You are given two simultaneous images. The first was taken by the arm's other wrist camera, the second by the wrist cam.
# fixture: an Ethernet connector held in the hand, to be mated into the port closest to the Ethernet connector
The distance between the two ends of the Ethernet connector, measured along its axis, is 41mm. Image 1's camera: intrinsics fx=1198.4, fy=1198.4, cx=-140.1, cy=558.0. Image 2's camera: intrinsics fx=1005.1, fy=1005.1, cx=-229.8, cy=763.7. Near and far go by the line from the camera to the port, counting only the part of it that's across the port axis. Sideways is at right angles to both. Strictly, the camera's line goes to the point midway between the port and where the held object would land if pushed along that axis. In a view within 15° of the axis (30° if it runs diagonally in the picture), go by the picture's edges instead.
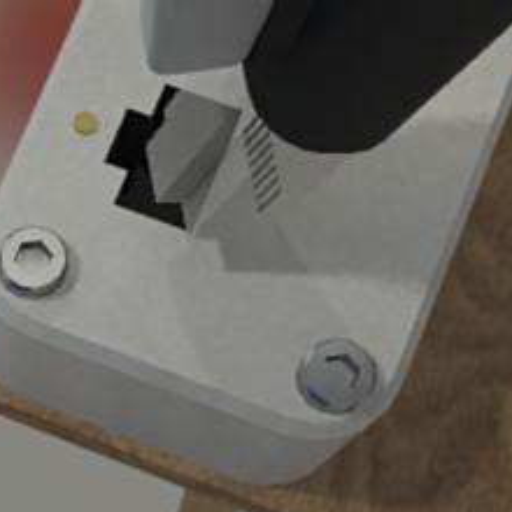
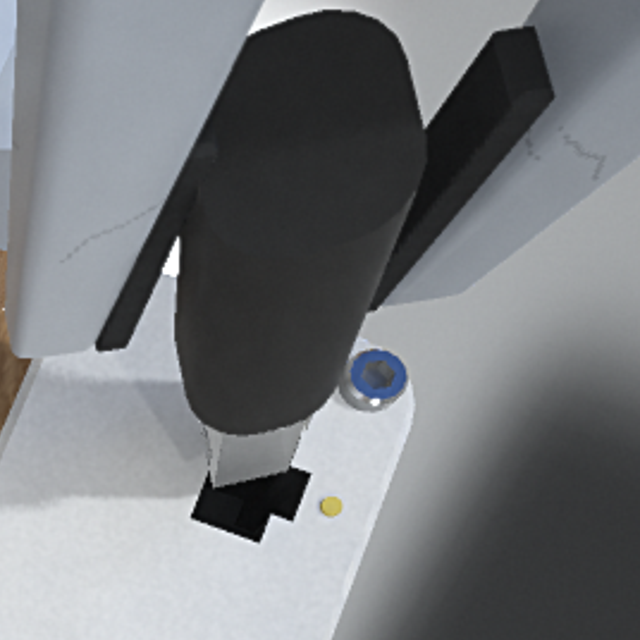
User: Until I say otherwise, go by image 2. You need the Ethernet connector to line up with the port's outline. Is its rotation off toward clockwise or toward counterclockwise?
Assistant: It's off toward counterclockwise.
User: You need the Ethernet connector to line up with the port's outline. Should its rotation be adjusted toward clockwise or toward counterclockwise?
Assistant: It should be adjusted toward clockwise.
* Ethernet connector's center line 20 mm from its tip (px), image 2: (261, 319)
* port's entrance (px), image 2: (245, 477)
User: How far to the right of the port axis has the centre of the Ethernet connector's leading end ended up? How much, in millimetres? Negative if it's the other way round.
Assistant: -3.8
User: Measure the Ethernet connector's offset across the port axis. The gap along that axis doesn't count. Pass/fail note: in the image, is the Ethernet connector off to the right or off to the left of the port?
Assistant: Off to the left
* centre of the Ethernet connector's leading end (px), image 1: (211, 175)
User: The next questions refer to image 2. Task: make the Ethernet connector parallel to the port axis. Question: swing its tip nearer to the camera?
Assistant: yes
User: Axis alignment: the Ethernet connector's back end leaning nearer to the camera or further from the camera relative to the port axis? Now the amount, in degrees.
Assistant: 13° nearer
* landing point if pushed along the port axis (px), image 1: (202, 197)
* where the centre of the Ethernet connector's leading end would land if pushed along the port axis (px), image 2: (223, 443)
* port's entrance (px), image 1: (178, 157)
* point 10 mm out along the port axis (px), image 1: (201, 93)
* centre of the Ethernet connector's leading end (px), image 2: (238, 424)
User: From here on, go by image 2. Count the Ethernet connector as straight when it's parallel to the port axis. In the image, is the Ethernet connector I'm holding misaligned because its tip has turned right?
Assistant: Yes
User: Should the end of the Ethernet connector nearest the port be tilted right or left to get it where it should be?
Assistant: left
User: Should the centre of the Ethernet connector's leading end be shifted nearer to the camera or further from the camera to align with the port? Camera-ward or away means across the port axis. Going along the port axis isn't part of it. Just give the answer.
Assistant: nearer
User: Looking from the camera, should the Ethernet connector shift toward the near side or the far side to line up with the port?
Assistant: Near side
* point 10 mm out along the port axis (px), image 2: (288, 428)
